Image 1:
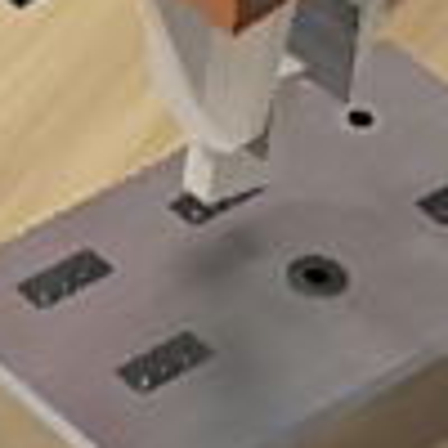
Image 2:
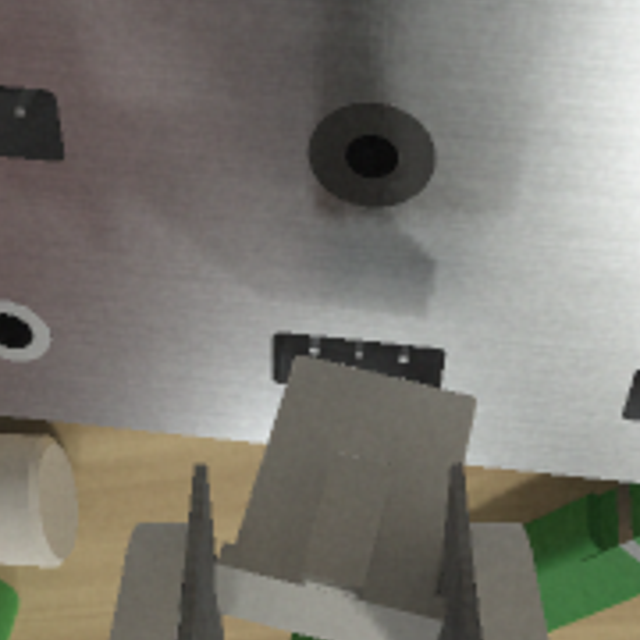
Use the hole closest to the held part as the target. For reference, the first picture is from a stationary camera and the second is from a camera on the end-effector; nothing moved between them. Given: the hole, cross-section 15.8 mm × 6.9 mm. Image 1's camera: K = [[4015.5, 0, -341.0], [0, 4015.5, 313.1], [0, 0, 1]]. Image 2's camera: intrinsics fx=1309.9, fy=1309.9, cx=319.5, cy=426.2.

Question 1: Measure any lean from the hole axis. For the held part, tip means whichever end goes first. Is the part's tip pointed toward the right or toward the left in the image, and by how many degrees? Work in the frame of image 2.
Toward the right, 6°
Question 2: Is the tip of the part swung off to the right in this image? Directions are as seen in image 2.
Yes.
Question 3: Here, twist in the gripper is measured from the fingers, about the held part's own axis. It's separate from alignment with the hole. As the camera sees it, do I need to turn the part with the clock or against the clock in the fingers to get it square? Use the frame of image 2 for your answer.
against
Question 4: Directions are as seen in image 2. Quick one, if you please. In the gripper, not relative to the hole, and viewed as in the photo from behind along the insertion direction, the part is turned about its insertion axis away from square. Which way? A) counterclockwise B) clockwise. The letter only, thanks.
B
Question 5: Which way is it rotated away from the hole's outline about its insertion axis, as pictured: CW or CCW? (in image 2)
CW
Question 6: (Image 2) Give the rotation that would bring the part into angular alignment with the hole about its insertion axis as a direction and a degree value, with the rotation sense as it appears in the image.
anticlockwise 5 deg
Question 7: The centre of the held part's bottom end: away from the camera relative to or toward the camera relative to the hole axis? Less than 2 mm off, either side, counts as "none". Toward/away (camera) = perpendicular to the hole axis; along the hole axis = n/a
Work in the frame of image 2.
toward
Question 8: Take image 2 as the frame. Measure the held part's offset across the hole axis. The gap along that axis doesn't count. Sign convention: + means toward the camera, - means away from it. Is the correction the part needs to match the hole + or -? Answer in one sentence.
The correction is -.
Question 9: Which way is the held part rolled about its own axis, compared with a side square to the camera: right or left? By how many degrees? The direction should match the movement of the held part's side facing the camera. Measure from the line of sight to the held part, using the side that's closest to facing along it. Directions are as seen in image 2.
2° left
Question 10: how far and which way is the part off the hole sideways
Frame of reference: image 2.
2.5 mm right
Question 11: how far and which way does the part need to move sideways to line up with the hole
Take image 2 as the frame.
2.5 mm left
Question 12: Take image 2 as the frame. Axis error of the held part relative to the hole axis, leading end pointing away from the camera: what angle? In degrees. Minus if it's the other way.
-3
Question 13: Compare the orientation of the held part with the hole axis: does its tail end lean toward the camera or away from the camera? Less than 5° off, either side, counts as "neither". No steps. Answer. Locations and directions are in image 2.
neither
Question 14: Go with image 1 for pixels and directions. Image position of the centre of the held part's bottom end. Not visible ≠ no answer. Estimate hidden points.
(231, 182)
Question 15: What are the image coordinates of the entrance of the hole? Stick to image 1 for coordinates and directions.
(215, 197)
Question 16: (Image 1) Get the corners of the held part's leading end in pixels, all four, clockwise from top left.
(180, 184), (255, 158), (282, 180), (206, 206)
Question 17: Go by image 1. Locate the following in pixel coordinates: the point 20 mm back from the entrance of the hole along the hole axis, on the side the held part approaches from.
(228, 104)
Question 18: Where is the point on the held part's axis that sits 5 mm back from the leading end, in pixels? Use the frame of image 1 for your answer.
(236, 157)
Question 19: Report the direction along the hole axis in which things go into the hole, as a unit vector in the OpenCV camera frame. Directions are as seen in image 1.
[-0.01, 0.72, 0.69]
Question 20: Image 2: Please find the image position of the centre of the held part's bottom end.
(381, 397)
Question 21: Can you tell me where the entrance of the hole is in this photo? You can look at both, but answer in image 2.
(357, 366)
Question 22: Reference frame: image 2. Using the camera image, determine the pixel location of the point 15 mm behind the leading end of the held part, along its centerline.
(343, 542)
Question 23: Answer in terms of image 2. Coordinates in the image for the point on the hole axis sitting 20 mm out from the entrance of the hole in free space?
(333, 541)
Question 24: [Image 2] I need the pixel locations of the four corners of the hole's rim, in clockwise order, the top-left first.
(272, 331), (446, 348), (439, 400), (272, 383)
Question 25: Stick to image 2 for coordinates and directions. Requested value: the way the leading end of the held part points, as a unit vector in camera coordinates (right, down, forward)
[0.23, -0.76, 0.60]
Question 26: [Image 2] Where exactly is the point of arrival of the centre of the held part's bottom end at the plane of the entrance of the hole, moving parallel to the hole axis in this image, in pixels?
(389, 328)
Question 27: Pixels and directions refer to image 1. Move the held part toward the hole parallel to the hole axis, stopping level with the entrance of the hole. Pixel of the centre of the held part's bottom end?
(226, 221)
